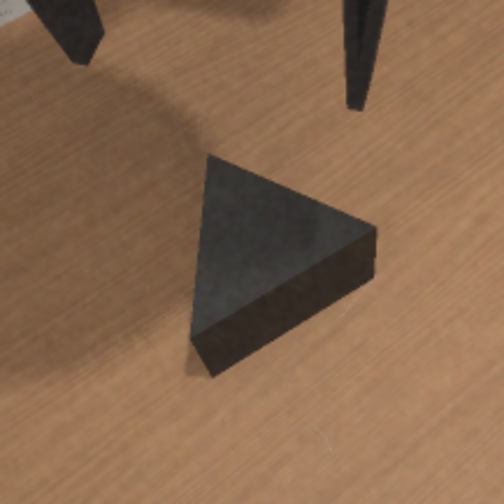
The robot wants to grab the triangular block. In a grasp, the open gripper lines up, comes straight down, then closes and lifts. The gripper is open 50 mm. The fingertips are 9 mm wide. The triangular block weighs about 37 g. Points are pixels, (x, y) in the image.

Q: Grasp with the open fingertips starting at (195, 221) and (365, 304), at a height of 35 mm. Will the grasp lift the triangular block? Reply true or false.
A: false
